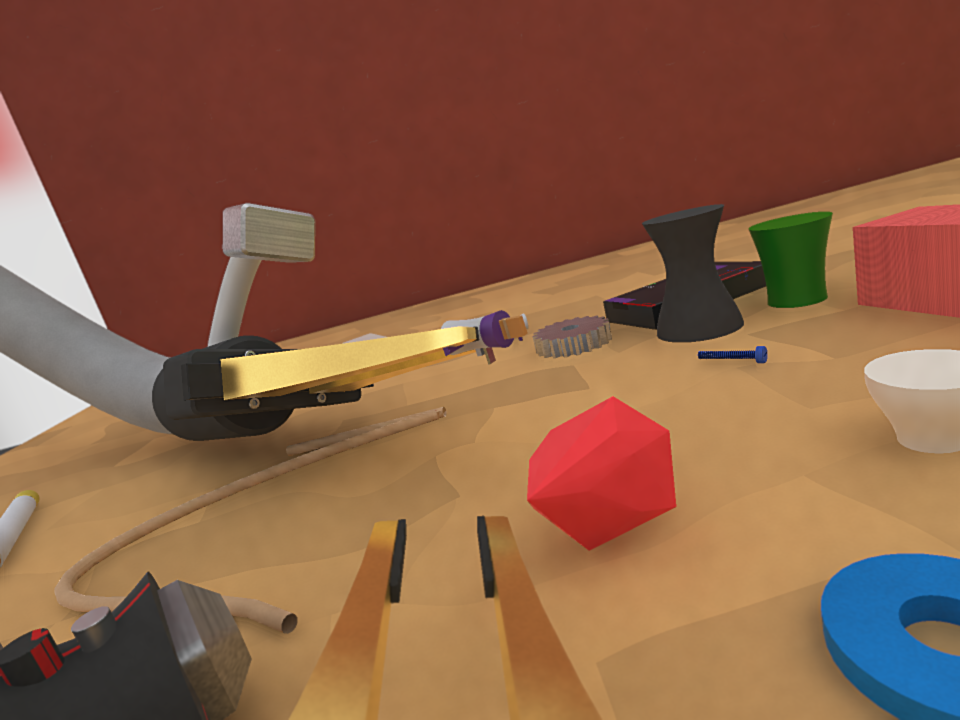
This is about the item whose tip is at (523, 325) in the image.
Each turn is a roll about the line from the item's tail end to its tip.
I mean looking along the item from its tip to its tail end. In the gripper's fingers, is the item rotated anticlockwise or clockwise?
anticlockwise
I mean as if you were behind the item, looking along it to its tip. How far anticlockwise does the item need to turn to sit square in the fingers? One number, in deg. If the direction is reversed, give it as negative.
+20
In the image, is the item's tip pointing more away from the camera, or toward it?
toward
